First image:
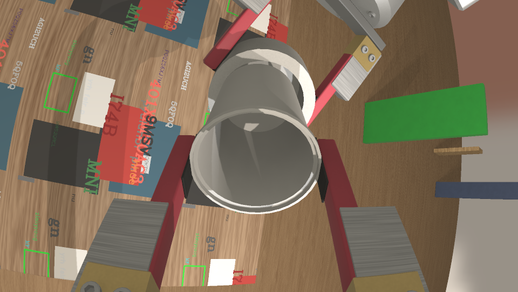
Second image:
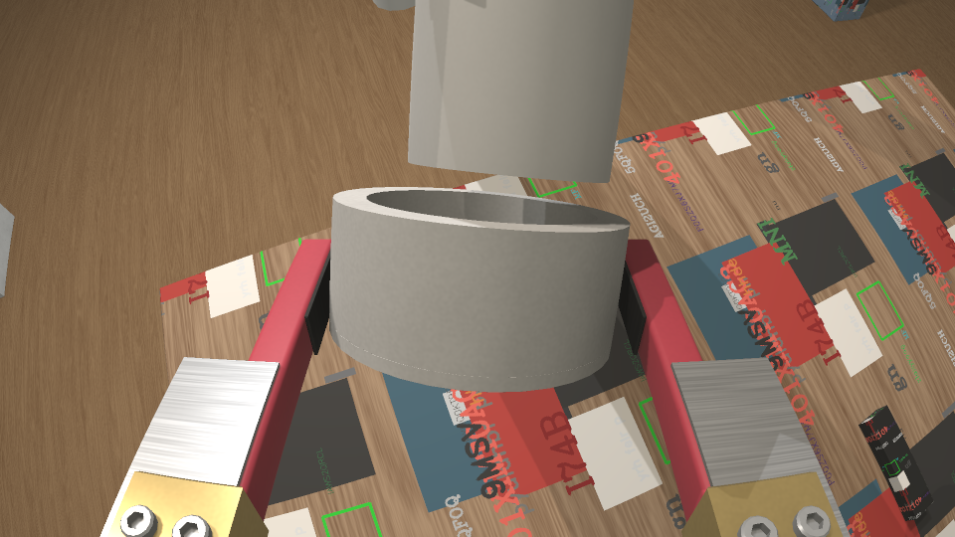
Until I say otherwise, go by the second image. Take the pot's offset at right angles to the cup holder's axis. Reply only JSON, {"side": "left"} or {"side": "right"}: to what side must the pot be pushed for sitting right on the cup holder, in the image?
{"side": "left"}
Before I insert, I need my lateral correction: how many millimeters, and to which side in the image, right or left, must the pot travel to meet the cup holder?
4.4 mm, left
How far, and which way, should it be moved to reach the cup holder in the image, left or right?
4.4 mm left
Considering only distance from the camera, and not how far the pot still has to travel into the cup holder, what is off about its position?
It is too close to the camera
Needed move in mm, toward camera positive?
-1.4 mm
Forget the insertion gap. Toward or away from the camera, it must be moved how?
Away from the camera
